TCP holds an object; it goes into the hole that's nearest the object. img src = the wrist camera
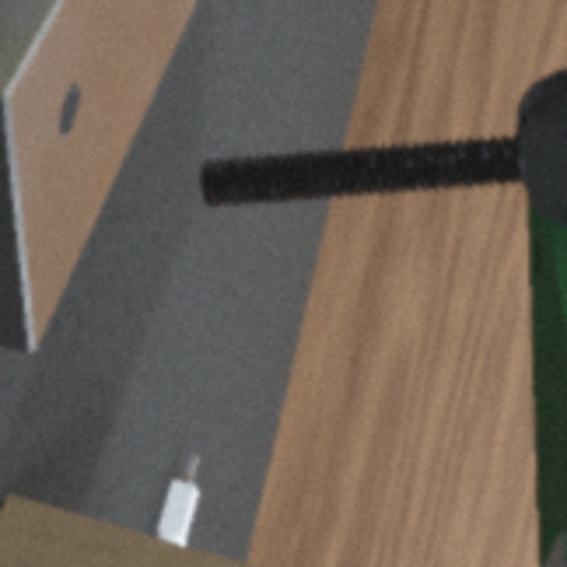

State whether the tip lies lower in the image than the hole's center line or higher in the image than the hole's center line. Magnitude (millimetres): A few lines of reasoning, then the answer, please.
Tip at (207, 183), hole at (69, 110)
Gap along the axis ≈ 12.0 mm
Pushed straight in, it lands at (63, 148)
Its miss has a component of 38.9 px down in the image
Scale that way ≈ 12.54 px/mm
Offset = 38.9 / 12.54 = 3.1 mm
=> 3.1 mm lower
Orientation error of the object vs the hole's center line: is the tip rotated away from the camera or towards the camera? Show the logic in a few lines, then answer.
If it were straight, the object would be seen about 80° from end-on
It's seen about 71° from end-on
Its tail end leans 80 - 71 = 9° towards the camera, so its tip points away from the camera
=> away
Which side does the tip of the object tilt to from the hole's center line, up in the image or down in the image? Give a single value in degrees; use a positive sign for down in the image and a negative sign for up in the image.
17
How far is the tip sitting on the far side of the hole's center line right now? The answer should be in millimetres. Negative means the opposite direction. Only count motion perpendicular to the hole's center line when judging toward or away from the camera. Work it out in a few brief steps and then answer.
Tip at (207, 183), hole at (69, 110)
Gap along the axis ≈ 12.0 mm
Pushed straight in, it lands at (63, 148)
Its miss has a component of 3.4 px away from the camera
Scale that way ≈ 3.41 px/mm
Offset = 3.4 / 3.41 = 1.0 mm
=> 1.0
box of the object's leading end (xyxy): [199, 159, 215, 207]
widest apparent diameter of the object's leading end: 49 px
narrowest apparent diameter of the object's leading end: 16 px
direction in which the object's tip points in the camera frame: [-0.95, 0.10, 0.31]
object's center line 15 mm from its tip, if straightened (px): (394, 229)
